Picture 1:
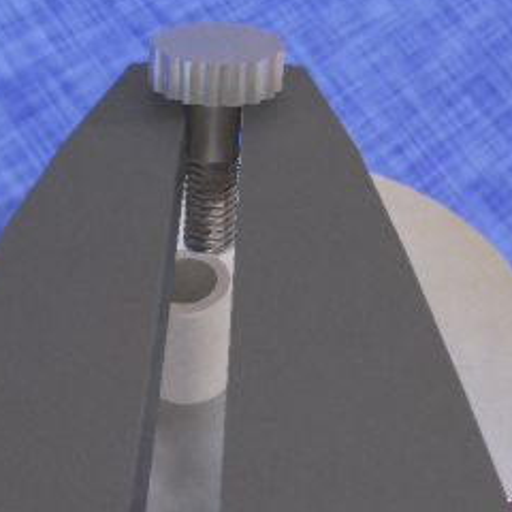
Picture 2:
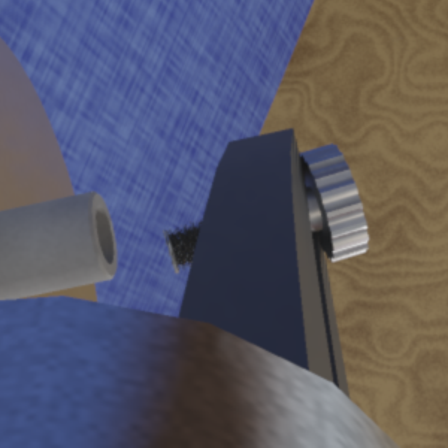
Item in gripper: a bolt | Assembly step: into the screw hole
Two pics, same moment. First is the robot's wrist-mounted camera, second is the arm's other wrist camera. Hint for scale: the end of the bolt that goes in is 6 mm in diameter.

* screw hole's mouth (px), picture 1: [185, 280]
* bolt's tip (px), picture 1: [209, 244]
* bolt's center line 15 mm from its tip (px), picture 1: [214, 120]
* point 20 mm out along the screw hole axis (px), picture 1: [179, 143]
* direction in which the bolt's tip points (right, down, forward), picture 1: [-0.06, 0.95, 0.30]
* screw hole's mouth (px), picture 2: [105, 234]
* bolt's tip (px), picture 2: [169, 251]
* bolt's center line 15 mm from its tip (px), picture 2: [282, 217]
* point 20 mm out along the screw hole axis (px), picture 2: [258, 202]
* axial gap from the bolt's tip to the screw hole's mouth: 0.0077 m
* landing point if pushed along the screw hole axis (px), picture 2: [110, 264]
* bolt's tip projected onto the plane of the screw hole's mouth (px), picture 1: [210, 294]
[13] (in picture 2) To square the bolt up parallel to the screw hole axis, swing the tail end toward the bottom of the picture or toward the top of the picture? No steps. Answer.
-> down
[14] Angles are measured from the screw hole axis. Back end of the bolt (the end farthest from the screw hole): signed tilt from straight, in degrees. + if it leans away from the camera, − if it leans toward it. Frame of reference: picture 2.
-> 12°
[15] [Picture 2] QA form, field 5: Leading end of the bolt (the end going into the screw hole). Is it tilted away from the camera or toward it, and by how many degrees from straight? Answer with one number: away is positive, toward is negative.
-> -12°
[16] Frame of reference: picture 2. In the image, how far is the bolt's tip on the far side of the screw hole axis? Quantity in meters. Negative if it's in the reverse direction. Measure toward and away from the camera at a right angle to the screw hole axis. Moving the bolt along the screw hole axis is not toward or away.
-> -0.0002
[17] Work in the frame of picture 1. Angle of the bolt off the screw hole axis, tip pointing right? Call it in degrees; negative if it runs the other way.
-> -3
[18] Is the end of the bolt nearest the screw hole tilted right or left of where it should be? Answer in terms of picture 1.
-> left
